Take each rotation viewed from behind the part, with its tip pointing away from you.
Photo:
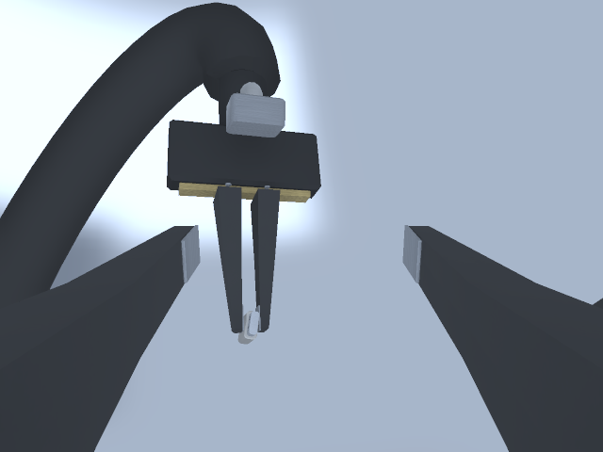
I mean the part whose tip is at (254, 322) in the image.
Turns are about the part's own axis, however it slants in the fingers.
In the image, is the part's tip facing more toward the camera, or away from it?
Toward

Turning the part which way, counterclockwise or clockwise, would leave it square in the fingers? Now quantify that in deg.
Clockwise, 9°

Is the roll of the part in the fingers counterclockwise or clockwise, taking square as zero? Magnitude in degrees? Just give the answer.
Counterclockwise, 9°
